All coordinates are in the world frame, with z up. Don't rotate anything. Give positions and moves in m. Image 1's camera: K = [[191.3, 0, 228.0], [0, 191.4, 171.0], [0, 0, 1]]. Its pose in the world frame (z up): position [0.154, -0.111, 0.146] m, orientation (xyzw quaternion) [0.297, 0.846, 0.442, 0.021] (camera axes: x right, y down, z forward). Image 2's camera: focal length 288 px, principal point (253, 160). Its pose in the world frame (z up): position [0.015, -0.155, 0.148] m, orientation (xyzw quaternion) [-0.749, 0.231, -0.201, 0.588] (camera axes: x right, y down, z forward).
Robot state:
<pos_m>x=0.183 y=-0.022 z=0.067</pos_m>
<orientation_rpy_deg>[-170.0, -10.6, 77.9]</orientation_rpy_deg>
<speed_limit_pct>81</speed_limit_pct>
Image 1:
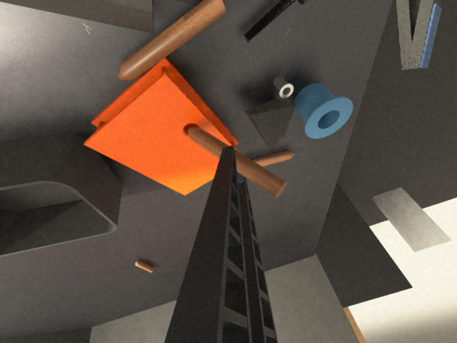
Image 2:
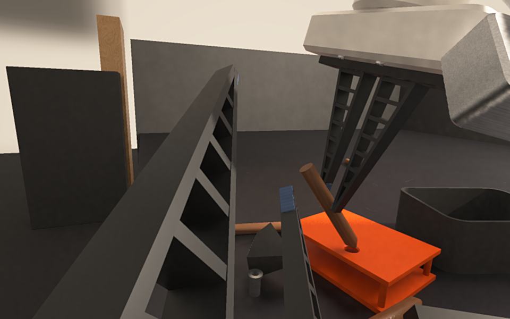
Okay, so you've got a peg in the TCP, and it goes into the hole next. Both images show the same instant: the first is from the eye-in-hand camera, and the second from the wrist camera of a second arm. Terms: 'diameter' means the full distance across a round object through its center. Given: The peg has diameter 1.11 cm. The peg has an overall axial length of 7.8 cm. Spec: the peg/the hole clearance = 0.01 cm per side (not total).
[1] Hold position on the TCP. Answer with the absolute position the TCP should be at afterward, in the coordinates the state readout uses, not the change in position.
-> x=0.183 y=-0.022 z=0.067
